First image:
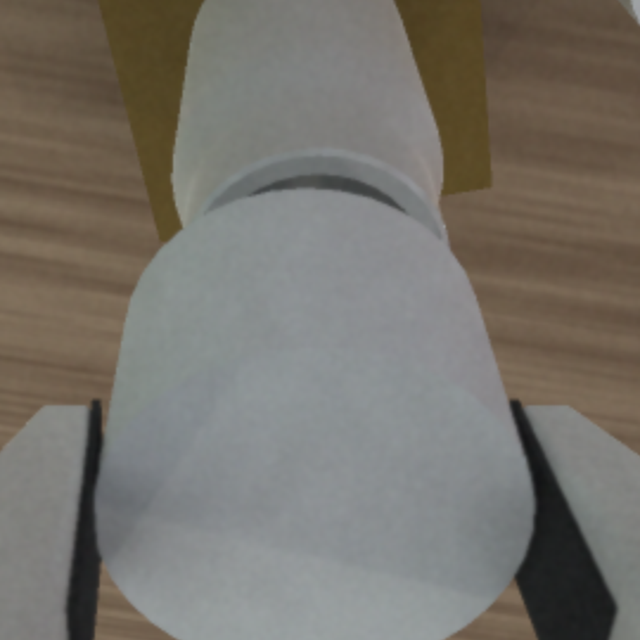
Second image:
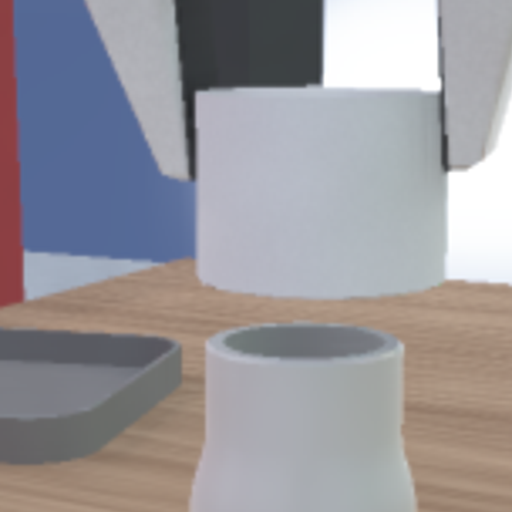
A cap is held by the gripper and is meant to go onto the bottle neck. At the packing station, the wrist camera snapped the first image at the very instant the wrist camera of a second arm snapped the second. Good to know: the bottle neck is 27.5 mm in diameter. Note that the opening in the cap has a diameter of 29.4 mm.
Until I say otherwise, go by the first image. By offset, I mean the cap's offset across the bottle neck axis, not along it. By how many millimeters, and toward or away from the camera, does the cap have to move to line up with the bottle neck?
2.9 mm toward the camera.

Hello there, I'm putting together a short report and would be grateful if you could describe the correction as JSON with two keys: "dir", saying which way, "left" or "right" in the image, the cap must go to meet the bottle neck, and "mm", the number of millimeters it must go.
{"dir": "right", "mm": 1.9}

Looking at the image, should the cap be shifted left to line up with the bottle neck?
No
